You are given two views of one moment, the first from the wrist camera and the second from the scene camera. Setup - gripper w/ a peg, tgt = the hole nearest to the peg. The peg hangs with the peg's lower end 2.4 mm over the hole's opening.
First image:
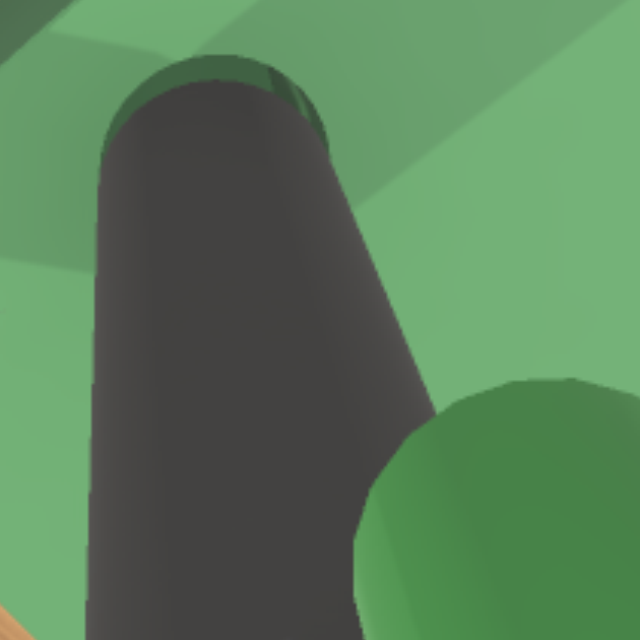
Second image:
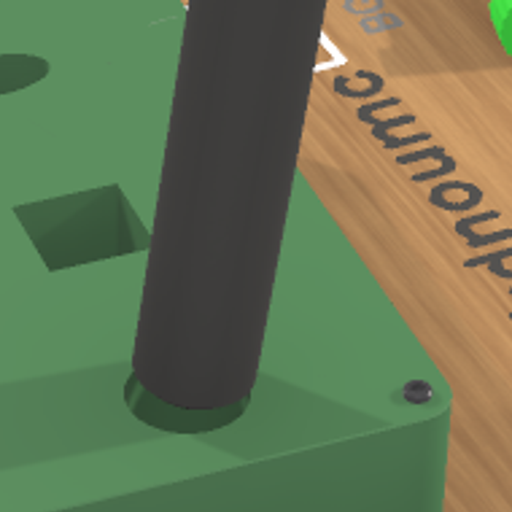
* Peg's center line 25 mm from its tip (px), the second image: (216, 241)
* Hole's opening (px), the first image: (215, 169)
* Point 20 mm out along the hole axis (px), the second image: (189, 283)
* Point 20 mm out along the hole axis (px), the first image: (264, 242)
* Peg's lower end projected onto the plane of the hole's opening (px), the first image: (209, 180)
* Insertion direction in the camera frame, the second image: [0.00, 0.71, 0.71]
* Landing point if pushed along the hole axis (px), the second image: (192, 390)
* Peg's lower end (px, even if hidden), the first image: (214, 188)
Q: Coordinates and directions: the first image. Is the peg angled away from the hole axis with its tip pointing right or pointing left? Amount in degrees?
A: 6.6 degrees right
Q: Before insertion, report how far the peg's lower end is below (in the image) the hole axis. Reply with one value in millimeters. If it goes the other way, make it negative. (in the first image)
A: 0.9
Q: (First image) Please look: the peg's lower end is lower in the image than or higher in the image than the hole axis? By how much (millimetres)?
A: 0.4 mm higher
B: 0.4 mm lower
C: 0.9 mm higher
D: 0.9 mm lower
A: D
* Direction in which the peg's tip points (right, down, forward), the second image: [-0.11, 0.69, 0.72]
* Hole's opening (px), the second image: (187, 393)
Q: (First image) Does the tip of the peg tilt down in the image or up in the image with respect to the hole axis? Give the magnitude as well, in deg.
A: 1.4 degrees up
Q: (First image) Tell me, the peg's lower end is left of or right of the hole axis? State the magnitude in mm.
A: 0.5 mm left
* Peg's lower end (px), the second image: (192, 377)
